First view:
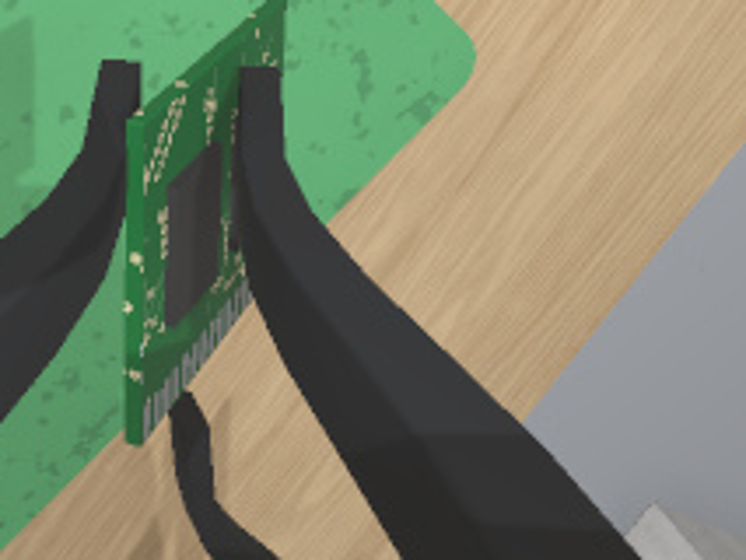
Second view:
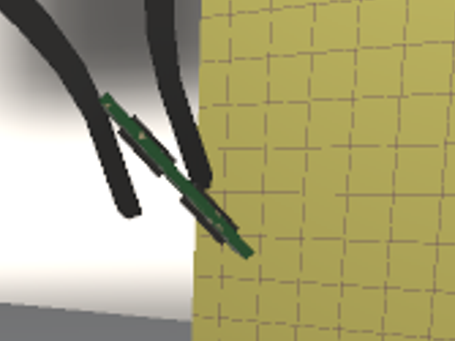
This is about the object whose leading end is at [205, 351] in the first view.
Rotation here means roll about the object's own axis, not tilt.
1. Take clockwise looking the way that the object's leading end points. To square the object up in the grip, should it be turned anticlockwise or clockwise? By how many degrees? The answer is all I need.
Anticlockwise, 23°
